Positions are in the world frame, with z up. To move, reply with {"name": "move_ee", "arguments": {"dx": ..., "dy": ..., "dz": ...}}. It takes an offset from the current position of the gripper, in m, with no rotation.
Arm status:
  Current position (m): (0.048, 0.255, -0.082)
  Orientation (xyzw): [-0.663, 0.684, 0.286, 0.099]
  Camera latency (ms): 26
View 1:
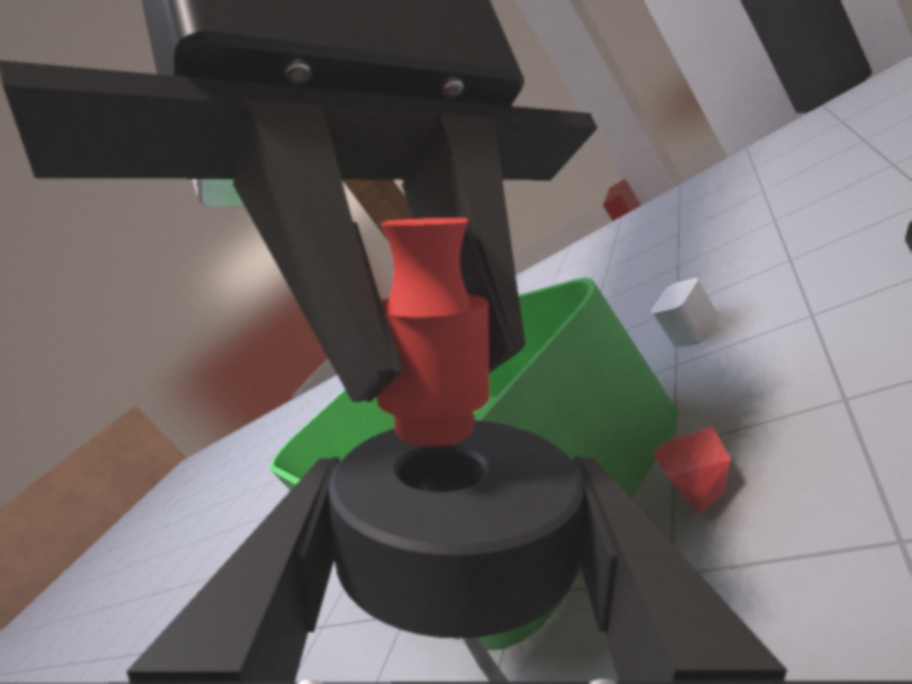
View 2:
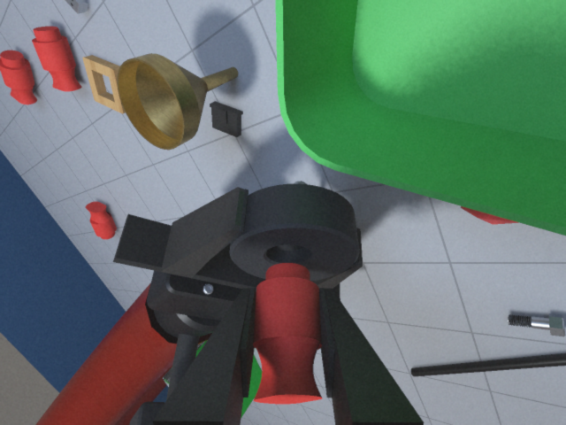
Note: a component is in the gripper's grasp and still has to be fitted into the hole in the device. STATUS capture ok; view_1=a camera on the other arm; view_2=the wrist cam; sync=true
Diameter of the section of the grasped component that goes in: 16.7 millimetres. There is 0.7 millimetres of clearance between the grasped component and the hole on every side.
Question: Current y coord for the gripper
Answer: 0.255
